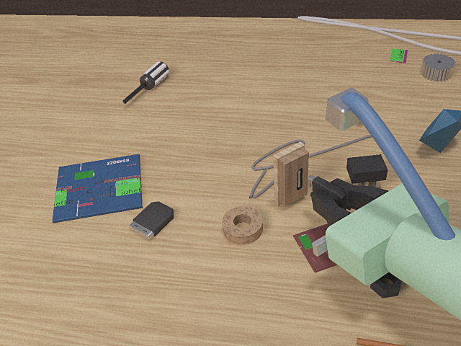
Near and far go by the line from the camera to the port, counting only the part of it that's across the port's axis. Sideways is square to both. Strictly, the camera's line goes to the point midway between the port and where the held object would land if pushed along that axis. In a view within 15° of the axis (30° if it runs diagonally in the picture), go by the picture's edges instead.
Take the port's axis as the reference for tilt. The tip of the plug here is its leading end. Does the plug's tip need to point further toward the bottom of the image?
No
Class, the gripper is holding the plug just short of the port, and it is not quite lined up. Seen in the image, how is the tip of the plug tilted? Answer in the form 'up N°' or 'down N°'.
down 11°
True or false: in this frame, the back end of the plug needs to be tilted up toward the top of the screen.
False
